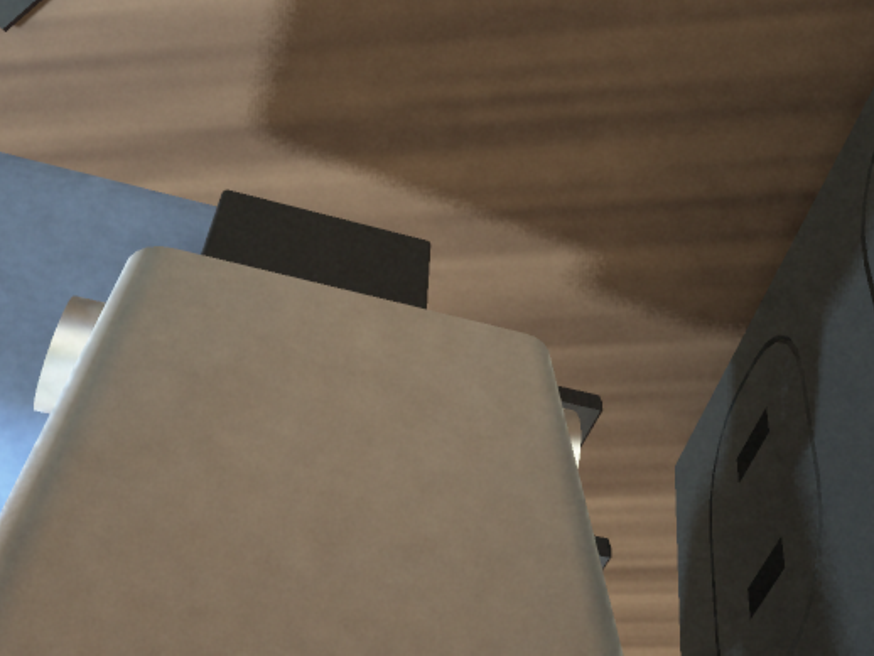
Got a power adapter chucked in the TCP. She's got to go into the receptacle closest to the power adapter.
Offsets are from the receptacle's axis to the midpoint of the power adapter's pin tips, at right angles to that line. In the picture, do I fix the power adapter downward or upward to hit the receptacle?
Fix it upward in the picture.
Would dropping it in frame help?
No
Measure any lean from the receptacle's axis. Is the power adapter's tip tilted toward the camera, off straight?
No.
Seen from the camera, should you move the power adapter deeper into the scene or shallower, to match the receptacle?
Deeper
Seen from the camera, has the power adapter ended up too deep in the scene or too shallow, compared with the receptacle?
Too shallow
